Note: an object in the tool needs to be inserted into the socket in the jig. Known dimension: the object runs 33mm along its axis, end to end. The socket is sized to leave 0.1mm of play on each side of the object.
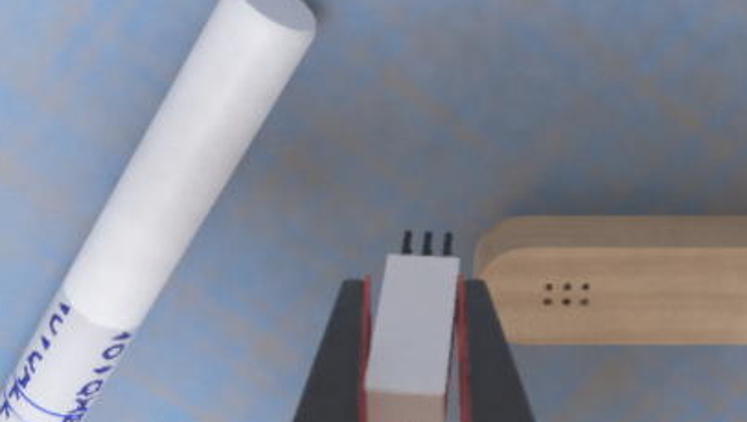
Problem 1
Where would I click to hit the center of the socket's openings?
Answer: [566, 295]
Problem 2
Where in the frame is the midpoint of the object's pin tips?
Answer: [428, 243]
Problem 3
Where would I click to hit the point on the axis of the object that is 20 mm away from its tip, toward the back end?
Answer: [414, 338]
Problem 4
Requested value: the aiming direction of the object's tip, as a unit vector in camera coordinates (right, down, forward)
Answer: [0.09, -0.58, 0.81]
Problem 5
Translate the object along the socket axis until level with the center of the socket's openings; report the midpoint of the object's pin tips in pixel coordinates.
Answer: [427, 193]
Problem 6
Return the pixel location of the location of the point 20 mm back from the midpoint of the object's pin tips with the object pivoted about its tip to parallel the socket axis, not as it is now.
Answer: [429, 338]
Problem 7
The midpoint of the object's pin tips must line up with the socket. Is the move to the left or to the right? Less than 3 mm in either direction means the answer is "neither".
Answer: right
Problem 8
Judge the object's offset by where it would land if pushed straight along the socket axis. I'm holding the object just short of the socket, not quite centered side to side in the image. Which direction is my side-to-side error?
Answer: Leftward.
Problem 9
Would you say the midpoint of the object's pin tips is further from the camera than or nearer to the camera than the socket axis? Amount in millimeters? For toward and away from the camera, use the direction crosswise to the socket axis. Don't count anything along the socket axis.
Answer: nearer, 19 mm
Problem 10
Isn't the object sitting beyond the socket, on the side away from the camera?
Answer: No
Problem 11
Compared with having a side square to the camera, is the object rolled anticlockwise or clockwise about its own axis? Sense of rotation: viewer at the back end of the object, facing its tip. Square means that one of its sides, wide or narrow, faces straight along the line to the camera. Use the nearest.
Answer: anticlockwise
